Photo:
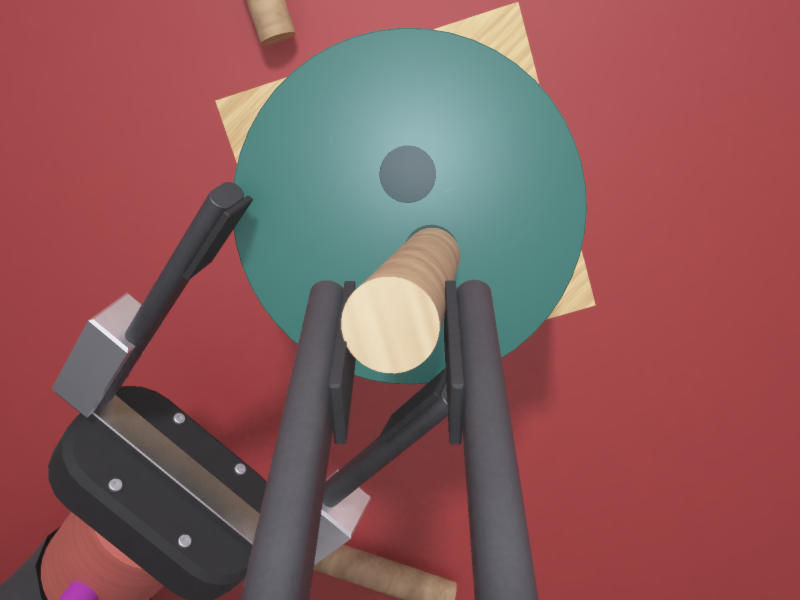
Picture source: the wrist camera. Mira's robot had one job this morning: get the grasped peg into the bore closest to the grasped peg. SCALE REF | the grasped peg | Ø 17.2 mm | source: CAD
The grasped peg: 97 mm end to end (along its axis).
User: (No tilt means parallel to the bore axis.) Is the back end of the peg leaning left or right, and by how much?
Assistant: Left, 5°

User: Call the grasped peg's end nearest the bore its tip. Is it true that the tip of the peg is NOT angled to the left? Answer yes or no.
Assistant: yes

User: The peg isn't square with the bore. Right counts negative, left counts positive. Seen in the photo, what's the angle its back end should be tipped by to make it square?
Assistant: -5°
